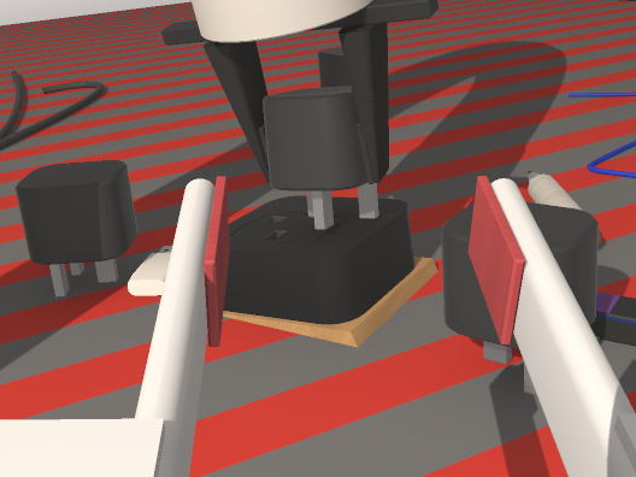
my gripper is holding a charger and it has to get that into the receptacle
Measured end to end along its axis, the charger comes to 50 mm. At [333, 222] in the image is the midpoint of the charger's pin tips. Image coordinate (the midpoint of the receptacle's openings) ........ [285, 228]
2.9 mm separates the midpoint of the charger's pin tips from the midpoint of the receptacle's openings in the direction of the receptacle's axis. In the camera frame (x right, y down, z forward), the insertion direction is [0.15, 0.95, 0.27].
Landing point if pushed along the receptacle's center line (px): [334, 230]
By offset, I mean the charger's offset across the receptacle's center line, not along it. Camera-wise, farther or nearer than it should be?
Nearer
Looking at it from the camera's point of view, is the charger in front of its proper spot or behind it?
front
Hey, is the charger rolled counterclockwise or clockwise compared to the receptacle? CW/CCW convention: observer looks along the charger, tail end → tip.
Counterclockwise
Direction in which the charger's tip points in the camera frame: [0.08, 0.98, 0.18]
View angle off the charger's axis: 77.2 degrees
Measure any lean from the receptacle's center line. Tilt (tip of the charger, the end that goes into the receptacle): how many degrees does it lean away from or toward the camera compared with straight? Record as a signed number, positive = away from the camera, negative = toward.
-5.3°
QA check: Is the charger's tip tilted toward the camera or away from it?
The tip is tilted 5.3° toward the camera.
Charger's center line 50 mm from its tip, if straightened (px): [313, 93]
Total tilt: 6.7 degrees
